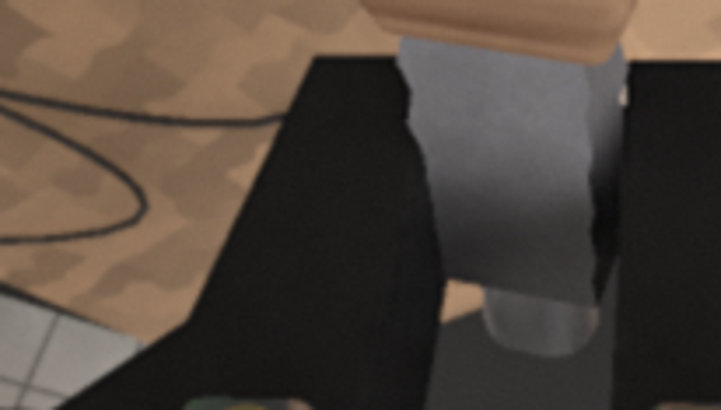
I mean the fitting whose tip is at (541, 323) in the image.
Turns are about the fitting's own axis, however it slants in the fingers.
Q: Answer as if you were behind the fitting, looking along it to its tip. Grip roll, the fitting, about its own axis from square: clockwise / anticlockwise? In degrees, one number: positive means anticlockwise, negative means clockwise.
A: -13

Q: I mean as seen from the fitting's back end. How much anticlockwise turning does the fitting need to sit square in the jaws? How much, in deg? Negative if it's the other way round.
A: 13
